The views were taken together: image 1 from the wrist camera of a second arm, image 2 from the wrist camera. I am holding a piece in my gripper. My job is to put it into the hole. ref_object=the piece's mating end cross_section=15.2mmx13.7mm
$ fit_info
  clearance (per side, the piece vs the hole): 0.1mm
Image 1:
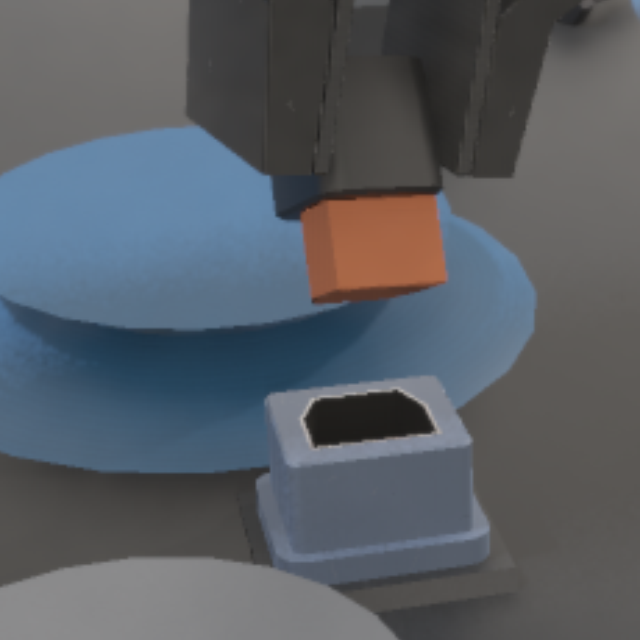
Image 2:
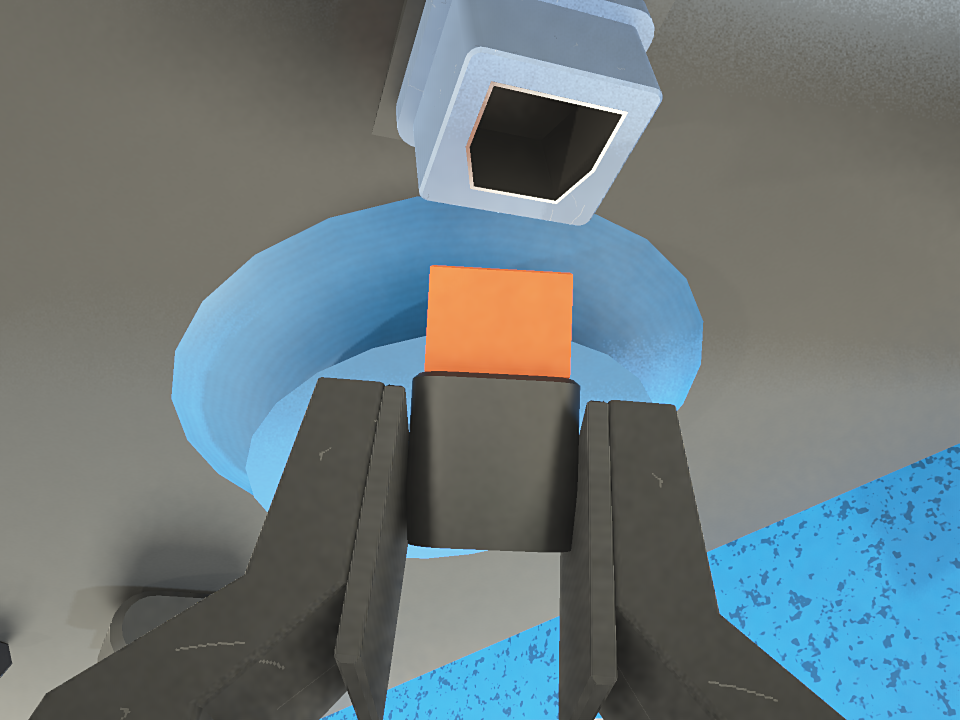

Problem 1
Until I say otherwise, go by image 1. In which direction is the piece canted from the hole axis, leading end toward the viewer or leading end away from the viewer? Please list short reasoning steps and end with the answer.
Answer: If it were straight, the piece would be seen about 68° from end-on
It's seen about 96° from end-on
Its back end leans 96 - 68 = 28° away from the viewer, so its leading end points toward the viewer
=> toward
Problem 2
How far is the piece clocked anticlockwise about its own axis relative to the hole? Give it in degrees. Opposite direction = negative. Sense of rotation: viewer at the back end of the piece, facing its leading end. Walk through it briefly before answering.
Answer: Across its leading end, its midline runs from [316, 298] to [423, 290]
Matched to the hole, that would run from [312, 301] to [429, 288]
So it's rolled about 17° anticlockwise
=> 17
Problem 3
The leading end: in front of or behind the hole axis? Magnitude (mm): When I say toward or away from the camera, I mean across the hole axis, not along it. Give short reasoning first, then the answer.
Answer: Image 1: leading end at [371, 294], hole at [366, 417]
Image 2: leading end at [497, 283], hole at [536, 149]
Let g be the gap along the axis, d the offset away from image 1's camera, and s the offset to the right in image 1
s ≈ 1.4 mm
In image 1 it looks 15.8 mm out along the axis: 0.9 g + 0.43 d = 15.8
In image 2 it looks -7.7 mm across the axis (right is positive): -0.66 d - 0.75 s = -7.7
Solving: g = 12.7 mm, d = 10.1 mm
=> 10.1 mm behind
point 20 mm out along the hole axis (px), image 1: [358, 270]
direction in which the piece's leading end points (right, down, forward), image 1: [0.14, 0.99, -0.04]
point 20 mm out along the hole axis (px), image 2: [566, 280]
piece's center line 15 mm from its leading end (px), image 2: [492, 413]
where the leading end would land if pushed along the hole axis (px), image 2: [485, 205]
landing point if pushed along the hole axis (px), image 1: [375, 383]
